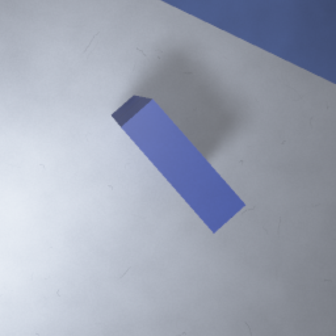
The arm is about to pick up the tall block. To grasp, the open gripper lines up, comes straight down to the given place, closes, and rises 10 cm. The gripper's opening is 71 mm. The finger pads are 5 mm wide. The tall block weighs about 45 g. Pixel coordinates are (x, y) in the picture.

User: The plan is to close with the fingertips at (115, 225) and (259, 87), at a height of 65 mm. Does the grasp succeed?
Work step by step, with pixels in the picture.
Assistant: Way in: clear.
The fingers overlap it by 4 mm from their tips.
Width at the pads: 14 mm
Once gripped, the pads press on it head-on.
Weight: about 45 g
Center of mass: (166, 152), 2 mm horizontally from the middle of where it's gripped
The pads can hold that.
Answer: Yes.
